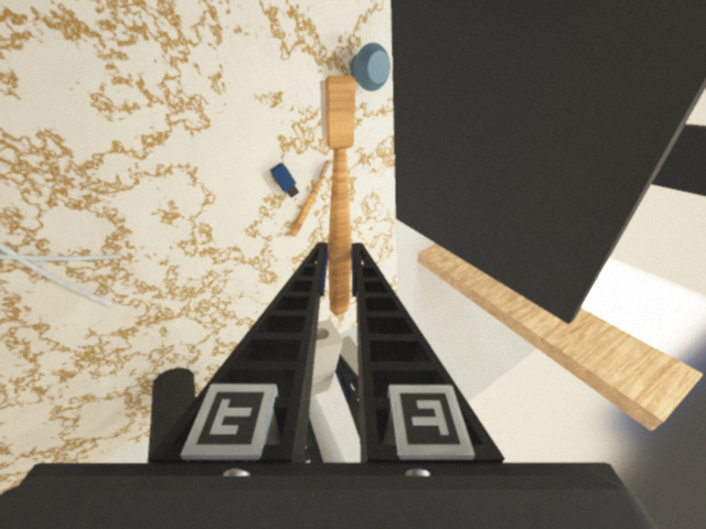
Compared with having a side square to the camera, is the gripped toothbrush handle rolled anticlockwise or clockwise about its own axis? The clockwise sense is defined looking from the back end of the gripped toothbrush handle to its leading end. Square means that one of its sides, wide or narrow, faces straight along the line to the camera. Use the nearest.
anticlockwise
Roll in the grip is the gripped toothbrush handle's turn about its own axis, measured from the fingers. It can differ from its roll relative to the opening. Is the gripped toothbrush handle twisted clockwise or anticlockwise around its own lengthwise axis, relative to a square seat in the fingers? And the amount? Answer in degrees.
anticlockwise, 24 deg
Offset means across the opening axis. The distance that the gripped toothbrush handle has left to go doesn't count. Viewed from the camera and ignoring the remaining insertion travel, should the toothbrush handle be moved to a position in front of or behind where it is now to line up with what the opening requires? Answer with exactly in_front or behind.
behind
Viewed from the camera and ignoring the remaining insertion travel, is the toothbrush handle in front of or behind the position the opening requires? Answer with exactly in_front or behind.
in_front
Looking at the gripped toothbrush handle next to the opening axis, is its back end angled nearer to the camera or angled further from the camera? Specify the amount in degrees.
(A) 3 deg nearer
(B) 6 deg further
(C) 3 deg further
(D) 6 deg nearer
D
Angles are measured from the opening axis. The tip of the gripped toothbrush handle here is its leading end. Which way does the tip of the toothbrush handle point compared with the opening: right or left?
Right
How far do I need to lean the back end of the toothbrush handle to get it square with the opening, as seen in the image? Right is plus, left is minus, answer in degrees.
9°
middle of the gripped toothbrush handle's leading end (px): [339, 311]
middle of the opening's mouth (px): [319, 333]
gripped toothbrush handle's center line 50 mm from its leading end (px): [339, 246]
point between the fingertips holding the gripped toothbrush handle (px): [340, 245]
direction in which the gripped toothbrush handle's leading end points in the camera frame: [-0.03, 0.82, 0.57]
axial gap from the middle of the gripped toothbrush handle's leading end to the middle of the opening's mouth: 0.0250 m
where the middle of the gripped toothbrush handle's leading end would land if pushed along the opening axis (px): [332, 339]
